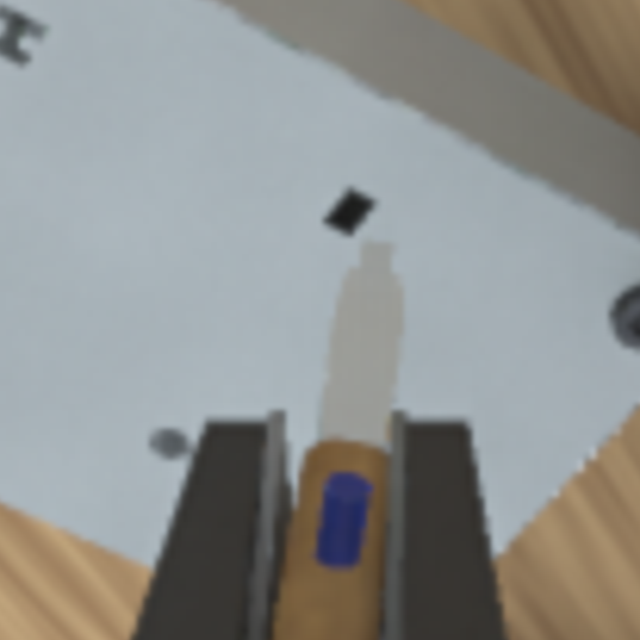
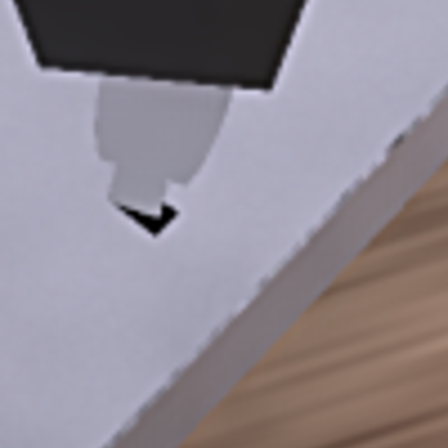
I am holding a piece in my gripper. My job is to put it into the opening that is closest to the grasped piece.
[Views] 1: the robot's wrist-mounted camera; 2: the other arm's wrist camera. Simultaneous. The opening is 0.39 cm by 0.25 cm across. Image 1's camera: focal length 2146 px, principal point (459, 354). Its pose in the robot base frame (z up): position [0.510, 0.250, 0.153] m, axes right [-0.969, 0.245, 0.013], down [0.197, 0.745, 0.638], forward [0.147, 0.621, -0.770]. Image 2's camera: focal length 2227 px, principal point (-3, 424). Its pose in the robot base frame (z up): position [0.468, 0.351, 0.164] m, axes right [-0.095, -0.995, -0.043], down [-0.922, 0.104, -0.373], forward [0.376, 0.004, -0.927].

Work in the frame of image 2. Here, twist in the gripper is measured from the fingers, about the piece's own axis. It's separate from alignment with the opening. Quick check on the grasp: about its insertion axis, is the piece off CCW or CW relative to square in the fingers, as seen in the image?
CW

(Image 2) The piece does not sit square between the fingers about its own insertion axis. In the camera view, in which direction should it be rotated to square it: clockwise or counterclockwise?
Counterclockwise

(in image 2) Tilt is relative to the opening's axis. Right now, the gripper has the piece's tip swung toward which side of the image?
Left

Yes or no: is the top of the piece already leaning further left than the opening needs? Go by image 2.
no

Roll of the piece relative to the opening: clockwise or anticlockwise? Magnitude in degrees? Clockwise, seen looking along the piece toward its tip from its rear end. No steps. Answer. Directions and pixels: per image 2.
Anticlockwise, 25°

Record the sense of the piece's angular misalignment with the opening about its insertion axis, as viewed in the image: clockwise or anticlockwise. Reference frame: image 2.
anticlockwise

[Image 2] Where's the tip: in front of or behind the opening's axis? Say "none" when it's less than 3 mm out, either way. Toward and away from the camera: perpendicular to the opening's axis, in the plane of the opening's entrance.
none

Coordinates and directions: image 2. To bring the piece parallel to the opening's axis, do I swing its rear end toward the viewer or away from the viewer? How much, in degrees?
Toward, 2°

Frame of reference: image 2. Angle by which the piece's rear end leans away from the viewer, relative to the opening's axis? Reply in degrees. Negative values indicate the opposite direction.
+2
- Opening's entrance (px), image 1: (349, 212)
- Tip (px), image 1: (375, 262)
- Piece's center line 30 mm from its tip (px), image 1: (341, 513)
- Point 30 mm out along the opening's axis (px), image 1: (337, 490)
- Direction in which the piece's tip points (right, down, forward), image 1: [0.03, -0.54, 0.84]
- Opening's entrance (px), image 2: (146, 208)
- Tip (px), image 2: (136, 196)
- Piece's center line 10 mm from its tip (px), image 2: (158, 119)
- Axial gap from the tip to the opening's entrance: 5.4 mm
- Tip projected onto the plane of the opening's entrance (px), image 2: (135, 232)
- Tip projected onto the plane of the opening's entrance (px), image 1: (376, 217)

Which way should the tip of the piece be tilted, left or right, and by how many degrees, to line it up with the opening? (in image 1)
Left, 3 degrees

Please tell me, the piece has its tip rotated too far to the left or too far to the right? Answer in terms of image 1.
Too far to the right.
